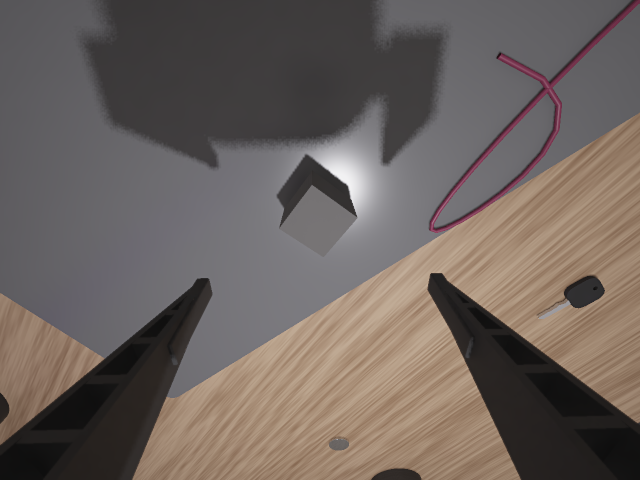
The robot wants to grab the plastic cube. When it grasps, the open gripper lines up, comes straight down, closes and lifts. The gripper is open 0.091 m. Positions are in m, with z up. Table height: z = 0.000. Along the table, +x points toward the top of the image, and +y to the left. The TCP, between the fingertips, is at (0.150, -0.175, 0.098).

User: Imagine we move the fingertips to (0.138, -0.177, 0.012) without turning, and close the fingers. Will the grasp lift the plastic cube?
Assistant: No
